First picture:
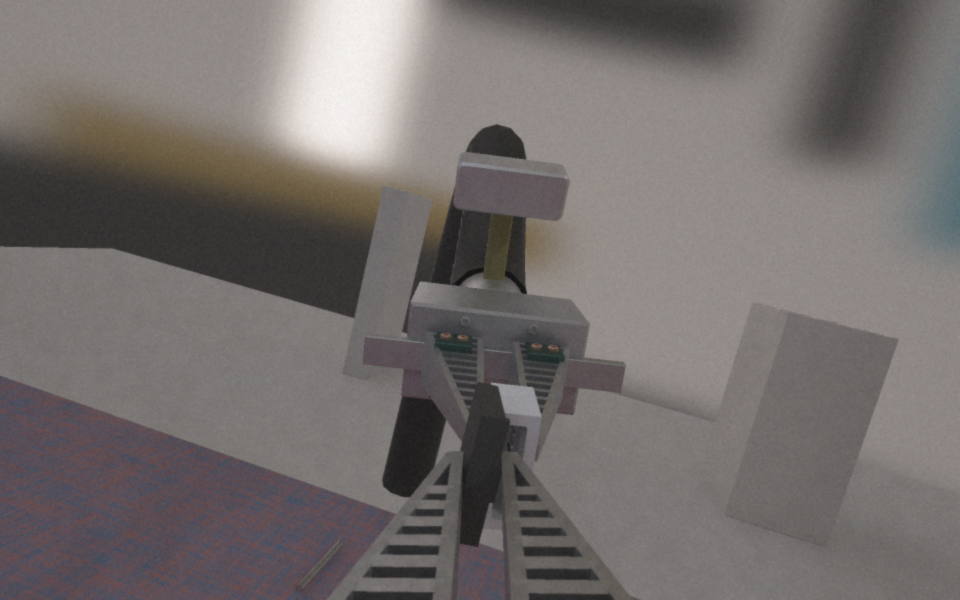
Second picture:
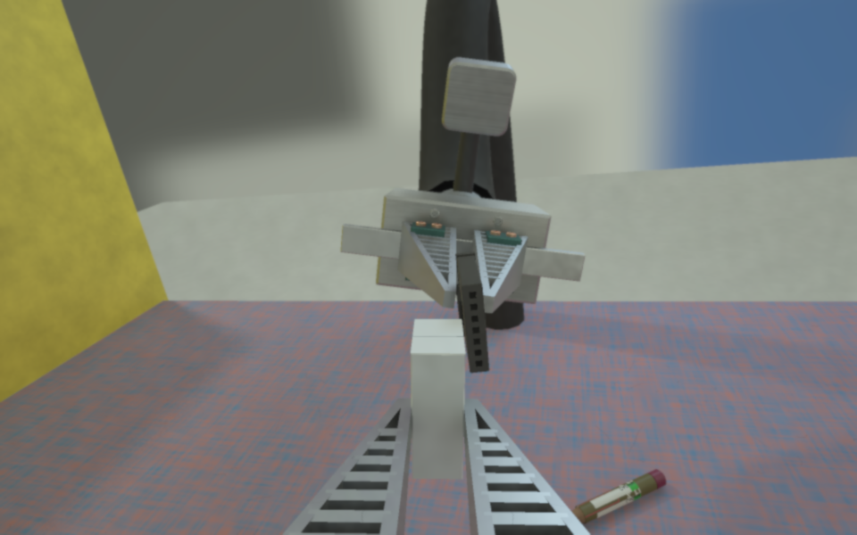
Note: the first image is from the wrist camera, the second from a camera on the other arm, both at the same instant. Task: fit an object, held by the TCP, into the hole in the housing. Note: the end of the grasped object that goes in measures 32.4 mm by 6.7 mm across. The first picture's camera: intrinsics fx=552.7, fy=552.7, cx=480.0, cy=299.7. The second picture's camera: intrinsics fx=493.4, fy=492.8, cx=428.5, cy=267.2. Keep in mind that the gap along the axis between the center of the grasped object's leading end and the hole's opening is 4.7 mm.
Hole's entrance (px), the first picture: [508, 473]
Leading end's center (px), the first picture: [475, 434]
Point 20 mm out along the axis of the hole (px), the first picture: [513, 512]
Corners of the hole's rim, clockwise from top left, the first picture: [504, 424], [527, 426], [513, 521], [490, 518]
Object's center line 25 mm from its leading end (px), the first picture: [479, 474]
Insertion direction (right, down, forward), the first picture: [-0.02, -0.23, 0.97]
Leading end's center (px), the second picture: [476, 330]
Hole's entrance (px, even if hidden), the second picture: [437, 376]
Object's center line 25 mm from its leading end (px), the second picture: [469, 298]
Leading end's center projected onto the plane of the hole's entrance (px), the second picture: [477, 336]
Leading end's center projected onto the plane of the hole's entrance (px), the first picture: [475, 427]
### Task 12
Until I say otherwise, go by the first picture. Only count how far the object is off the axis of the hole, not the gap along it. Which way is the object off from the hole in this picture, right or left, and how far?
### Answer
Left, 9 mm
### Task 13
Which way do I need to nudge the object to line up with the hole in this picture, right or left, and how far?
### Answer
Right, 9 mm
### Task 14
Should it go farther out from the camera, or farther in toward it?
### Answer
Farther out from the camera, 17 mm.
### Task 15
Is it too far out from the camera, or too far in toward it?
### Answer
Too far in toward the camera, 17 mm.
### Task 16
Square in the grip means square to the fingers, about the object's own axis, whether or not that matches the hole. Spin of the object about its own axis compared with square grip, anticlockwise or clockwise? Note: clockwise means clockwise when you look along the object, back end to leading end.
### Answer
Clockwise
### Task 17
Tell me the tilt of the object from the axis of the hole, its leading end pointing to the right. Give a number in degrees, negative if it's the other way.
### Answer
-2
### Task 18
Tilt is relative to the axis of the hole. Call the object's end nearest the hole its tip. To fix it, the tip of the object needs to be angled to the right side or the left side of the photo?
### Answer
It needs to be angled to the right side.
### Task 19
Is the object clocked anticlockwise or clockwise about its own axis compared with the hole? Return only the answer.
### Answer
Clockwise
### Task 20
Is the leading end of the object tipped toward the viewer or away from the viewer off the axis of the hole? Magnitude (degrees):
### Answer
Away, 4°
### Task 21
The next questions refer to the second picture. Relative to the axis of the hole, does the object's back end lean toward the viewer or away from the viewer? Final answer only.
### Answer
Toward
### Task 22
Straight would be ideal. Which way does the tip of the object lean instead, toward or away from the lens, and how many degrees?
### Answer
Away from the lens, 4°
